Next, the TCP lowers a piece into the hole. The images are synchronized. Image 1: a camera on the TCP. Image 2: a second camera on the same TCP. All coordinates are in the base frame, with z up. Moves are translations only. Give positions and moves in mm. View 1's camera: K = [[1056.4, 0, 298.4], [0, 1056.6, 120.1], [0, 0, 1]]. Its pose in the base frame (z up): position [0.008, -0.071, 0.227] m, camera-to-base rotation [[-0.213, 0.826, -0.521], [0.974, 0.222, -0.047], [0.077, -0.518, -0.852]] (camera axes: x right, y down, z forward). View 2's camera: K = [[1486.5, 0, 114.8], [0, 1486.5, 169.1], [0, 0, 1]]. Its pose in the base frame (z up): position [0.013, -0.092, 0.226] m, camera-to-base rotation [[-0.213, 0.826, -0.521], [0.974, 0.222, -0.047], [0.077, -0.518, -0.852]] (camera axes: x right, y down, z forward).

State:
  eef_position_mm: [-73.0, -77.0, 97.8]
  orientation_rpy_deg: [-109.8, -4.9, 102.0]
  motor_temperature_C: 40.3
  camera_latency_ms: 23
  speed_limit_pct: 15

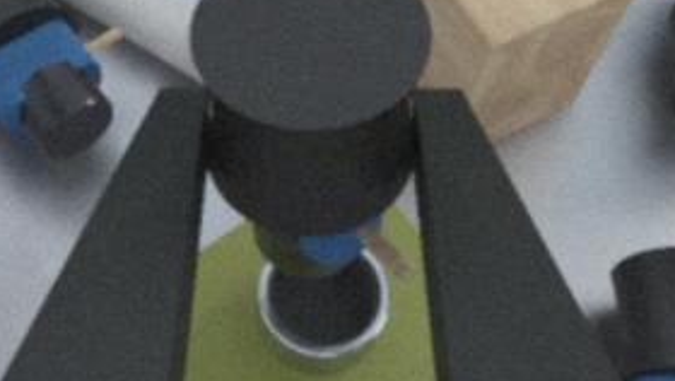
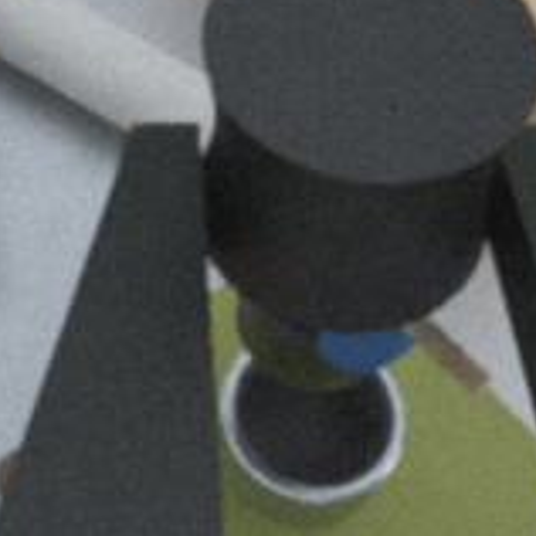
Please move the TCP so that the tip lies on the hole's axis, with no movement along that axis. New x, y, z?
[-74.0, -72.2, 97.8]
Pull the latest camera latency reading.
23 ms
